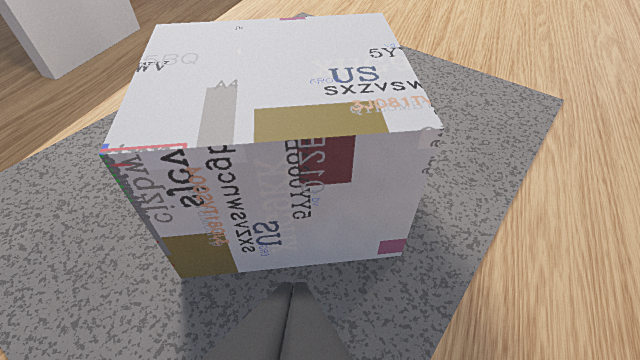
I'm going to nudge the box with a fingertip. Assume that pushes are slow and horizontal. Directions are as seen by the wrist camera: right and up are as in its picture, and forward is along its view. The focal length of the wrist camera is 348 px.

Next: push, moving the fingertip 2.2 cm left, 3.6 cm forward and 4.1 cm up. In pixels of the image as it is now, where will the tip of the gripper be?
(254, 187)

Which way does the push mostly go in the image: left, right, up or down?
up

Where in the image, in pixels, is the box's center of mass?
(282, 143)

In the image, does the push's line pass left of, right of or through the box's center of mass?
Left of it

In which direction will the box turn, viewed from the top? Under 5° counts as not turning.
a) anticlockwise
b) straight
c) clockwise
c

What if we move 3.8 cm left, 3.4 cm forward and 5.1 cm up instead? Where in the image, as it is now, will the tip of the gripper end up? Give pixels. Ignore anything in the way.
(218, 166)

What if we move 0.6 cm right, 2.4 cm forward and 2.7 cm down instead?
(312, 341)

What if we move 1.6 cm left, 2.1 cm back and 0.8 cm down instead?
(237, 349)

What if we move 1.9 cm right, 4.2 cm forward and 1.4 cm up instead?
(338, 242)

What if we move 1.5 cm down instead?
(293, 338)

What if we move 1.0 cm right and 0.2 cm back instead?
(320, 301)
